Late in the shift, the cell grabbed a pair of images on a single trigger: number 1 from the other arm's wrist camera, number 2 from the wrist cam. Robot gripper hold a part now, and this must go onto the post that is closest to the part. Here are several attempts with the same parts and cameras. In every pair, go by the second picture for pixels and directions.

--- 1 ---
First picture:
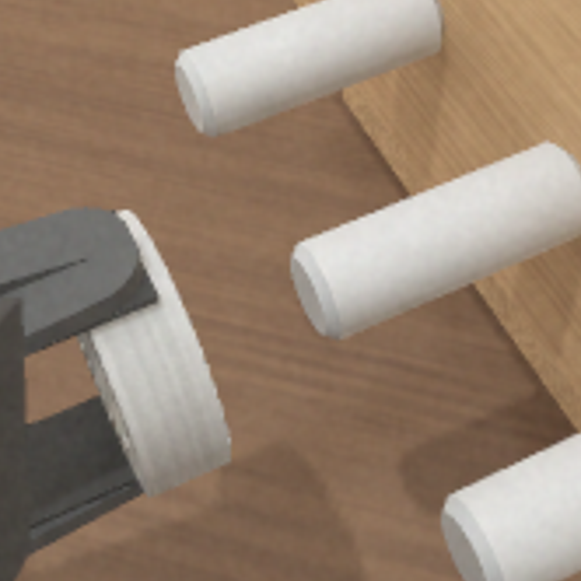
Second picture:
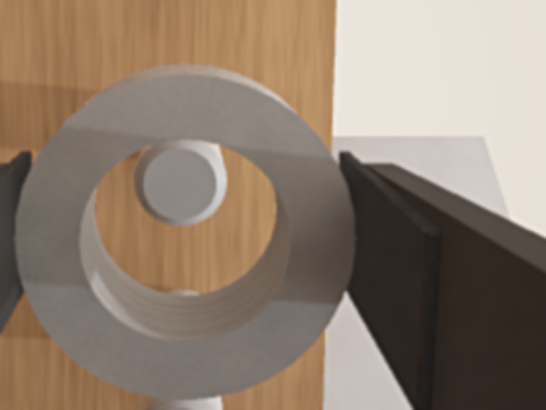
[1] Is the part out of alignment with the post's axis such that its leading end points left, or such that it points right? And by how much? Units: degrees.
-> 0 deg

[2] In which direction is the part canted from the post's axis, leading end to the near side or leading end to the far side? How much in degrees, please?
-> 0 deg

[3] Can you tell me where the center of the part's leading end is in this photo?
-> [185, 209]

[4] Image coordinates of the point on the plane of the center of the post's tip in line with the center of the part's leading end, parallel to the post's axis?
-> [184, 172]

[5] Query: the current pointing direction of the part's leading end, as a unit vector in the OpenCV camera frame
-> [0.00, -0.15, 0.99]

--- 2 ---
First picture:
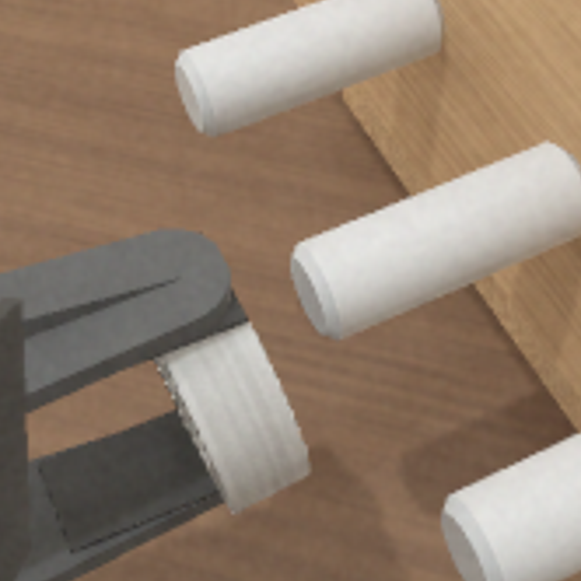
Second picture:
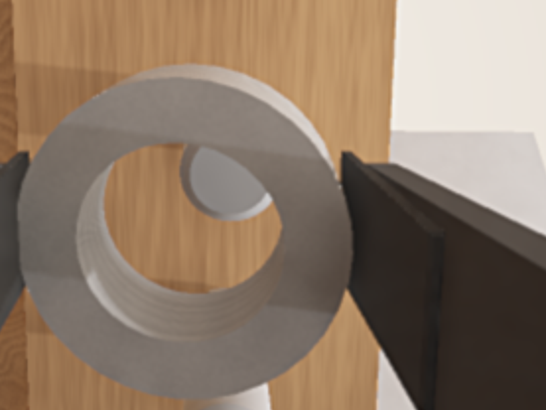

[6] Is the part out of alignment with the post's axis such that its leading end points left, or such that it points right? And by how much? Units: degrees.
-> 5 deg right

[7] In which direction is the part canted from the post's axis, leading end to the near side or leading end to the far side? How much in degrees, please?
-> 1 deg to the near side

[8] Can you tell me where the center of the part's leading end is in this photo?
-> [191, 209]

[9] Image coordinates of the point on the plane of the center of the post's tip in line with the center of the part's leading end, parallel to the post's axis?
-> [194, 186]

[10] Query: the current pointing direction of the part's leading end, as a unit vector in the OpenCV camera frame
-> [0.13, -0.17, 0.98]

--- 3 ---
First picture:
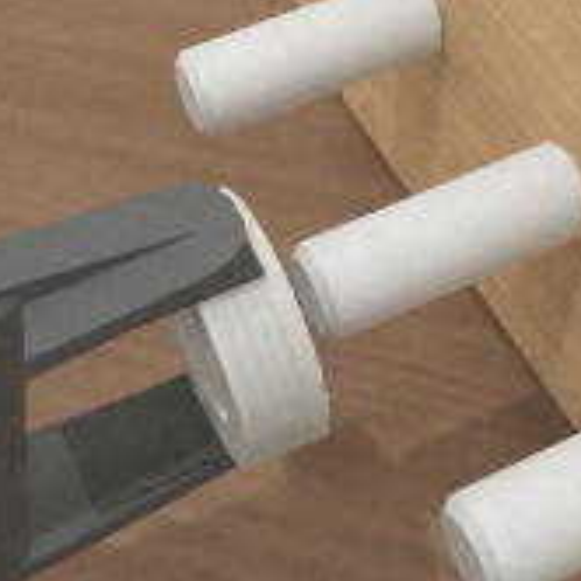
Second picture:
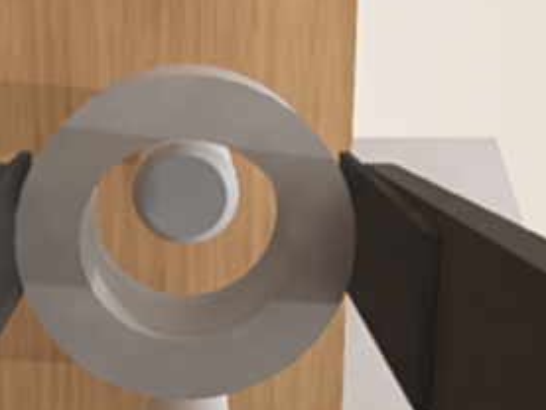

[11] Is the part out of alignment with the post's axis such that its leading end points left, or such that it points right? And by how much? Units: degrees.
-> 0 deg

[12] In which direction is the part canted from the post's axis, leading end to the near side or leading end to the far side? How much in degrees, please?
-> 0 deg

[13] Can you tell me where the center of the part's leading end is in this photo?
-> [185, 209]

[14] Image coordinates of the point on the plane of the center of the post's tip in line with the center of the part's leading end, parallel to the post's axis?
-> [185, 196]

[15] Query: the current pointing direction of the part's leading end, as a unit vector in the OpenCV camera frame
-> [0.00, -0.15, 0.99]

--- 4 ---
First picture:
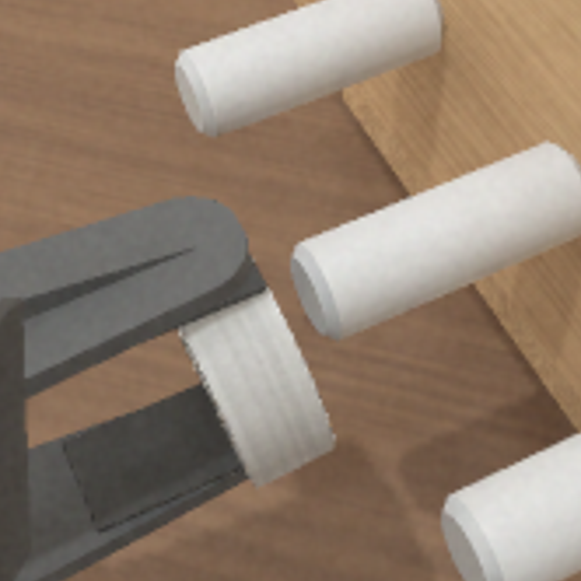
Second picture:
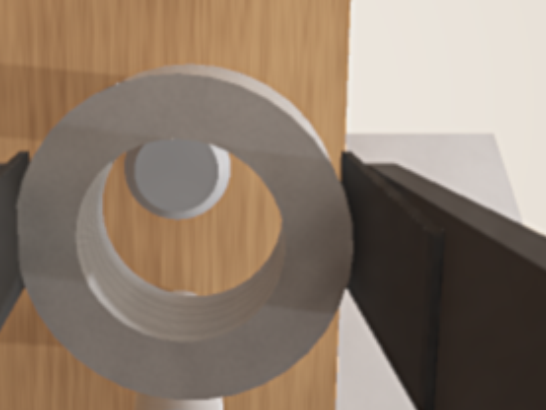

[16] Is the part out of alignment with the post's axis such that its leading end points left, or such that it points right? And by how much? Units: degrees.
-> 7 deg right

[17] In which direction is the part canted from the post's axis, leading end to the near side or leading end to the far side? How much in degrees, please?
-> 0 deg

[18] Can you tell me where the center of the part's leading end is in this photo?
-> [190, 210]

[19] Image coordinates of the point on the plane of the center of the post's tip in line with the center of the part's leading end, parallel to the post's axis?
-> [190, 194]

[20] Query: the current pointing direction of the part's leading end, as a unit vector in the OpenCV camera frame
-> [0.12, -0.14, 0.98]

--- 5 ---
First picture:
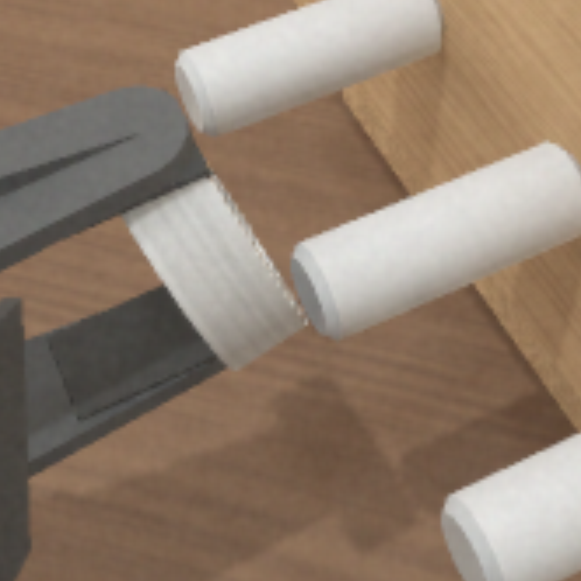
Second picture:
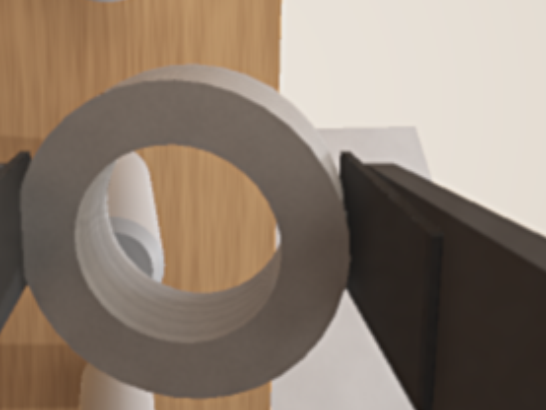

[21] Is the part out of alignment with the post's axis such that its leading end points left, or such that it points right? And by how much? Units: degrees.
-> 17 deg right

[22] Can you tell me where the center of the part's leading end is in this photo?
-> [193, 208]

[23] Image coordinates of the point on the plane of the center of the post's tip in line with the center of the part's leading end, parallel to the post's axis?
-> [189, 195]

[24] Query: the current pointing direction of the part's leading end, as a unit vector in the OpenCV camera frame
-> [0.19, -0.19, 0.96]

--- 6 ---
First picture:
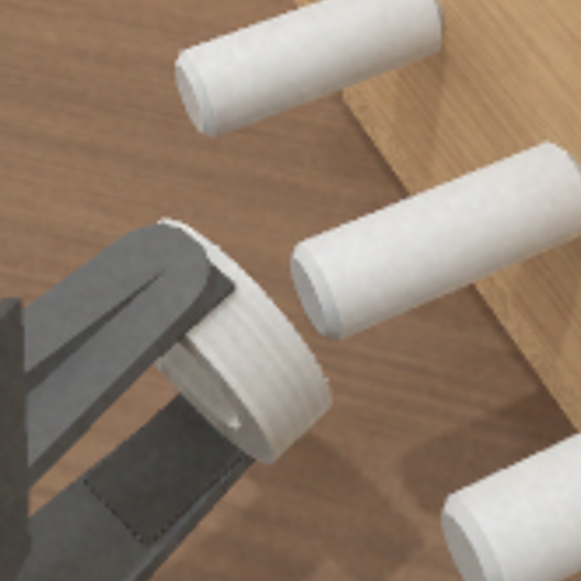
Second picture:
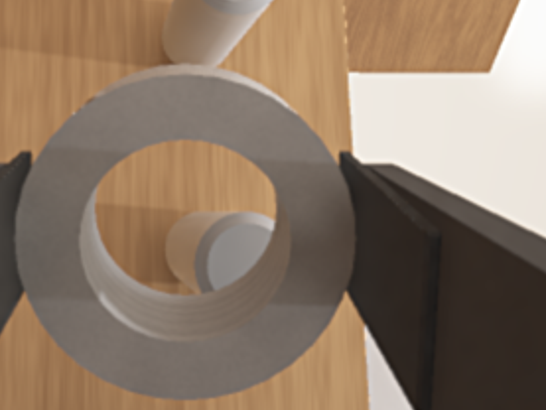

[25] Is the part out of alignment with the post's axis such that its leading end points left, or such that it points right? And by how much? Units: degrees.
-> 7 deg right

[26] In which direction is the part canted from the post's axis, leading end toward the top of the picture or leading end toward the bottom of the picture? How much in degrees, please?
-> 18 deg up

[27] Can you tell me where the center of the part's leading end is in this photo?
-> [185, 209]

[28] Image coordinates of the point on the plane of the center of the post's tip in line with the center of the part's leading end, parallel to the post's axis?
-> [178, 209]

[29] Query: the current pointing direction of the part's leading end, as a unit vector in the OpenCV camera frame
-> [0.00, -0.15, 0.99]
